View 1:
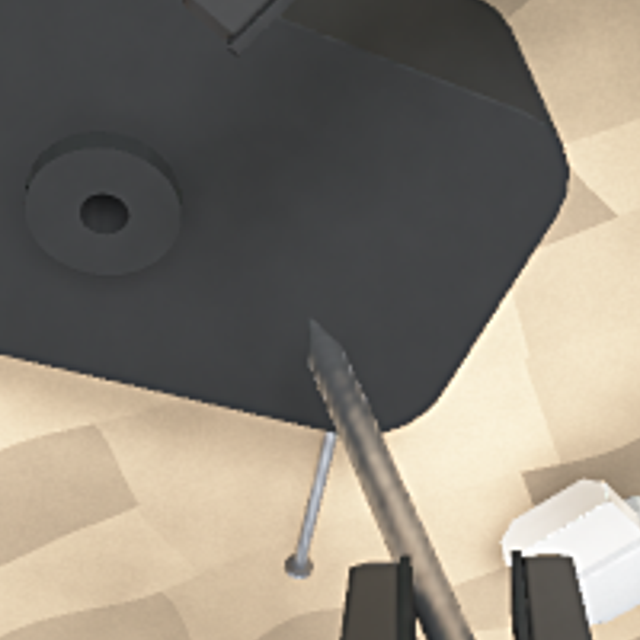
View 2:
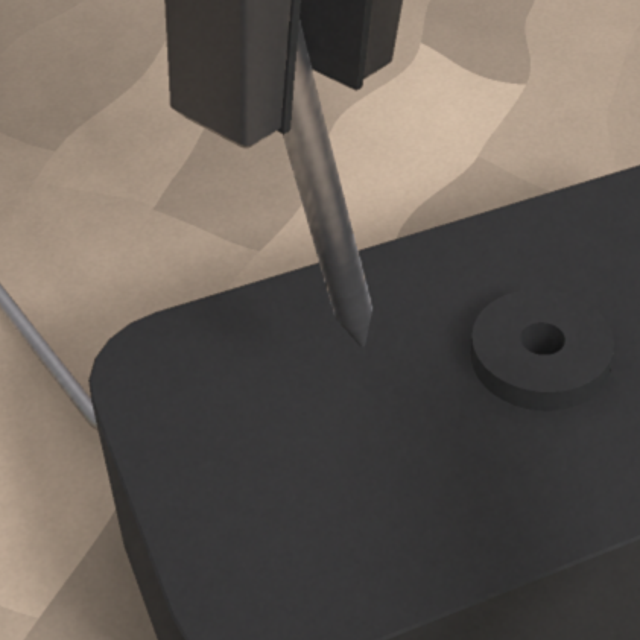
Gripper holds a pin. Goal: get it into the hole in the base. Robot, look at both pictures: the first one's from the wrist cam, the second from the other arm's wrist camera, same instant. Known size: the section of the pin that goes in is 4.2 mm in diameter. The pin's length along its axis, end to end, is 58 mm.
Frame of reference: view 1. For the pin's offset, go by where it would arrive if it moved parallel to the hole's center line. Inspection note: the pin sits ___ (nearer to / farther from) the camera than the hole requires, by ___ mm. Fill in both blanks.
Farther from, 8.5 mm
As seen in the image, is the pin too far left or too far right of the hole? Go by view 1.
Too far right
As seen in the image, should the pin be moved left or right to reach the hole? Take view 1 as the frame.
Left
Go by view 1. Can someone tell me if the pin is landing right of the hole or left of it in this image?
It's landing right of it.
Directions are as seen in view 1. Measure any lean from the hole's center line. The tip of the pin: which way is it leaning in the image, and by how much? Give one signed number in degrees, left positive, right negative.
10.6°
